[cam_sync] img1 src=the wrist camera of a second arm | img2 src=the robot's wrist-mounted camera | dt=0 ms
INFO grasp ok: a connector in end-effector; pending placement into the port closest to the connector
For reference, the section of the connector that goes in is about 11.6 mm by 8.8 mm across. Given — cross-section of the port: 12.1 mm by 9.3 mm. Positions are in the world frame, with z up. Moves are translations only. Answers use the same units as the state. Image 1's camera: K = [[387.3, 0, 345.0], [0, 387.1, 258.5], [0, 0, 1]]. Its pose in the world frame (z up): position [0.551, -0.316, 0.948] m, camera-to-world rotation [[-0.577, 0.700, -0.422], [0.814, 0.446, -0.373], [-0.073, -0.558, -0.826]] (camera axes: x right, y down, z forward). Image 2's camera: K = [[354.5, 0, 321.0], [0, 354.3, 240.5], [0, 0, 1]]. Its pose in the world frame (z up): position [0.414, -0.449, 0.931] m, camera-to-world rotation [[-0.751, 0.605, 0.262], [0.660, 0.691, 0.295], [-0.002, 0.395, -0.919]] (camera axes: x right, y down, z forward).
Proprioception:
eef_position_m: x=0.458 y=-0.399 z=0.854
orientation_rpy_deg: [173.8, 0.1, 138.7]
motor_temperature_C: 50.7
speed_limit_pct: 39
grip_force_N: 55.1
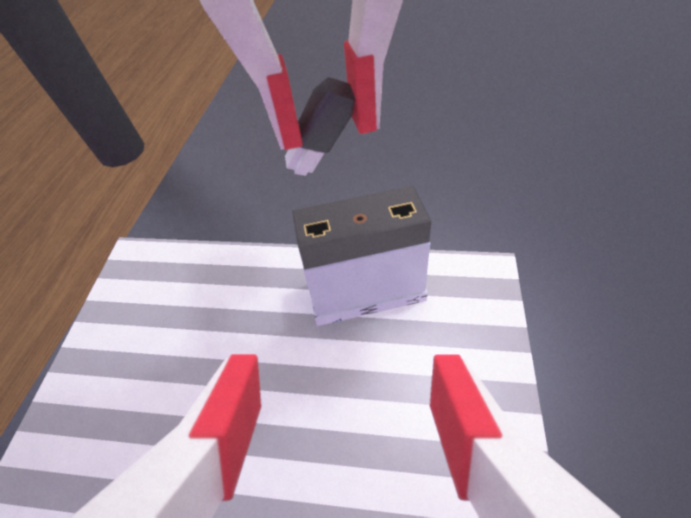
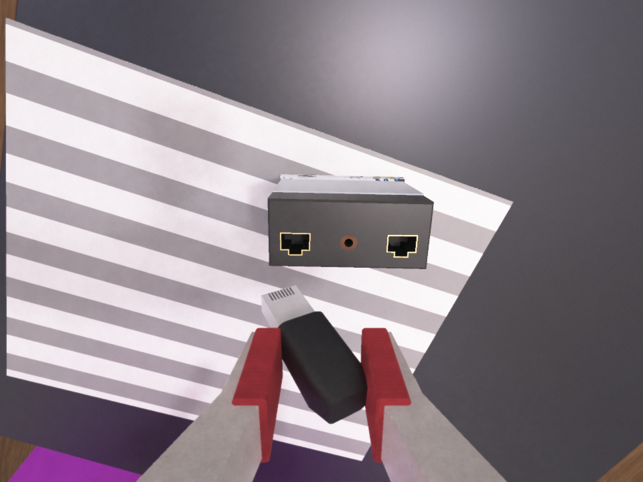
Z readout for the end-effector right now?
0.854 m
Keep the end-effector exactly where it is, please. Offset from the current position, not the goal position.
x=0.000 y=0.000 z=0.000
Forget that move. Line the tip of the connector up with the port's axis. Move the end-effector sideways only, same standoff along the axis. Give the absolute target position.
x=0.453 y=-0.401 z=0.853
